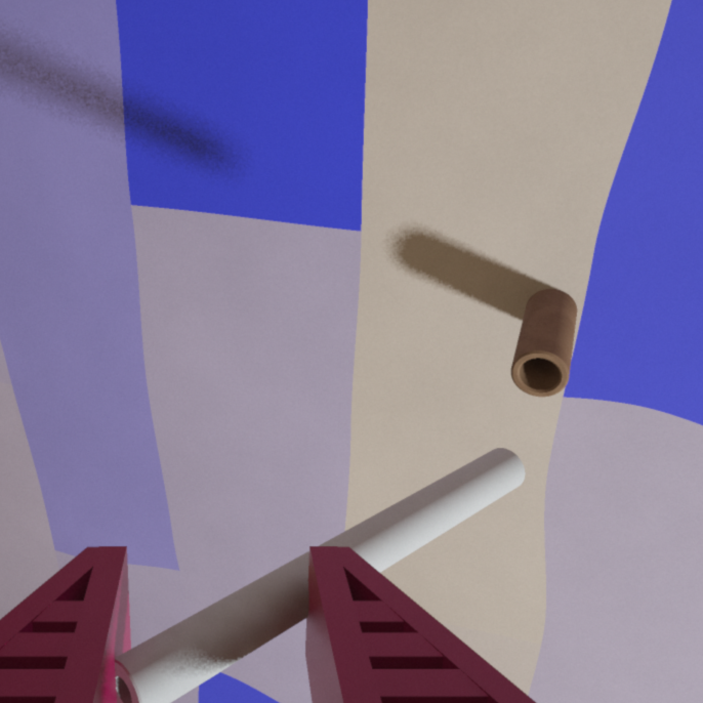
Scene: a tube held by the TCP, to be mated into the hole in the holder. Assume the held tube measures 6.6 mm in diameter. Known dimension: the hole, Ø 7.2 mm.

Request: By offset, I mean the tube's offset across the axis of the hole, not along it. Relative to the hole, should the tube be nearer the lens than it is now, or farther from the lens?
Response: Farther
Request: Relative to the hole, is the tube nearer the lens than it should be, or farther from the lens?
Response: Nearer
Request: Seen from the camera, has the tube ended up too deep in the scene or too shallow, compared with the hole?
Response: Too shallow
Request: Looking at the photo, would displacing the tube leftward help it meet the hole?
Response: No
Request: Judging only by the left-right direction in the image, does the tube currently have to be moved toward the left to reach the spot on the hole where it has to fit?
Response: No
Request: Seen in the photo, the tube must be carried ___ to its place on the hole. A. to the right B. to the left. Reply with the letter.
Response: A
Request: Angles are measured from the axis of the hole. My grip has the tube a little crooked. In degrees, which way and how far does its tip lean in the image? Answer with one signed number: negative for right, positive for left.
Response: -26°
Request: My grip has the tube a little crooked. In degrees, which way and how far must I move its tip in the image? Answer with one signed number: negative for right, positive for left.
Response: 26°
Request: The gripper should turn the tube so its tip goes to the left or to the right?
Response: So the tip goes to the left.
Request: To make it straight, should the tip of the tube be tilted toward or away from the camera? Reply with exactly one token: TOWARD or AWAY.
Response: TOWARD
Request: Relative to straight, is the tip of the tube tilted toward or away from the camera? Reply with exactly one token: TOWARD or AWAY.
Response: AWAY
